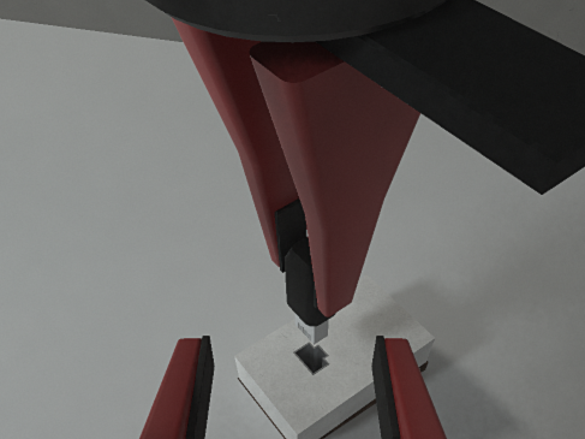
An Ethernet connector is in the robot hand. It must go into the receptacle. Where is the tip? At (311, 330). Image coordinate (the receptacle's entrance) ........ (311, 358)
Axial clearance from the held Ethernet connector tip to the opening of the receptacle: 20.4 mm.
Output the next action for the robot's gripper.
It's lined up and straight, so slide it straight in.

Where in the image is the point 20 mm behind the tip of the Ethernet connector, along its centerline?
(311, 297)

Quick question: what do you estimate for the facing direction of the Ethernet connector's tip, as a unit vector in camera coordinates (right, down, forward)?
[0.02, 0.55, 0.84]

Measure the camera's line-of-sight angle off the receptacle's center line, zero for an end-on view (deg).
31

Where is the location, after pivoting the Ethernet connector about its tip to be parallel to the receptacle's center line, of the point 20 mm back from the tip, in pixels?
(311, 297)

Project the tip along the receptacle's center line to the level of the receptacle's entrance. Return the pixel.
(310, 358)

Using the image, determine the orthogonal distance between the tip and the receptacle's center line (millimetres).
0.1

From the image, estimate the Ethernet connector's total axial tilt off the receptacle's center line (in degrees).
0
